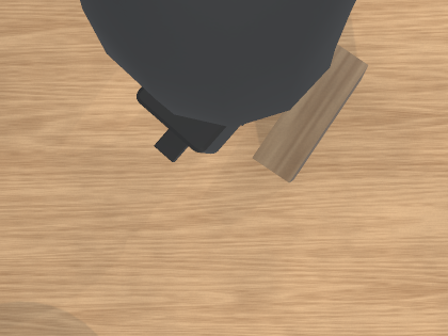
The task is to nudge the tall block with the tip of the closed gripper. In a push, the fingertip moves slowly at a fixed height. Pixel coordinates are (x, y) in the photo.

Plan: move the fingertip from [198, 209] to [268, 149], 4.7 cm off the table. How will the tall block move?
It slides along with almost no turn.
